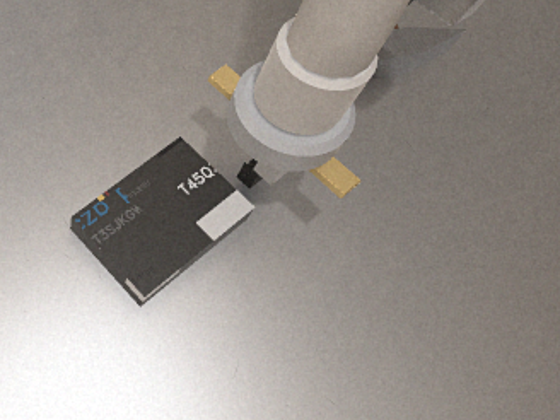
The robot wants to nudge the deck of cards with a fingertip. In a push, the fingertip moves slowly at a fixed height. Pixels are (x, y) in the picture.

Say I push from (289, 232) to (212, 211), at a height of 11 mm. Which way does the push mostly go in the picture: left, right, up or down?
left

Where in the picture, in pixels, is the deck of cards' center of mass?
(161, 218)

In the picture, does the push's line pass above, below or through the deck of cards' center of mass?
Above it

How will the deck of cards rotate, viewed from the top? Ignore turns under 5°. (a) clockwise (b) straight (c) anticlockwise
c
